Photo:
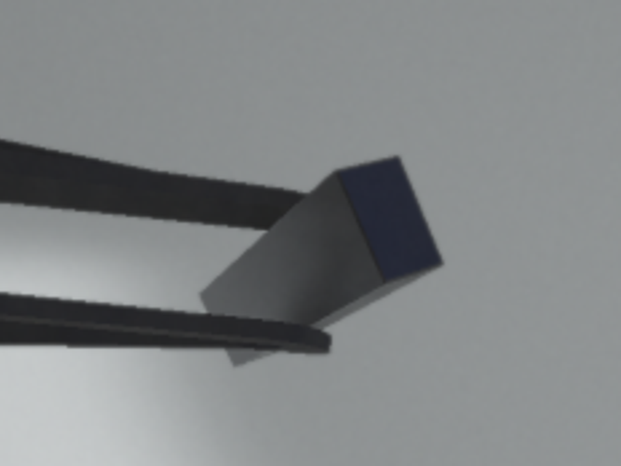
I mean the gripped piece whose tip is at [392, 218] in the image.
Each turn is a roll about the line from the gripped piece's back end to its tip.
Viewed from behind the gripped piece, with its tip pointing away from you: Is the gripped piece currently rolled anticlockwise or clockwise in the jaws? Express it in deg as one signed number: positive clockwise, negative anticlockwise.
+28
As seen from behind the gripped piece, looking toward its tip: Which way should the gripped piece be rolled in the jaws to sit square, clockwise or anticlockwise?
Anticlockwise
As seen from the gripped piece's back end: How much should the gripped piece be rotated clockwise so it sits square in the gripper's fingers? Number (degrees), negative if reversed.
-28
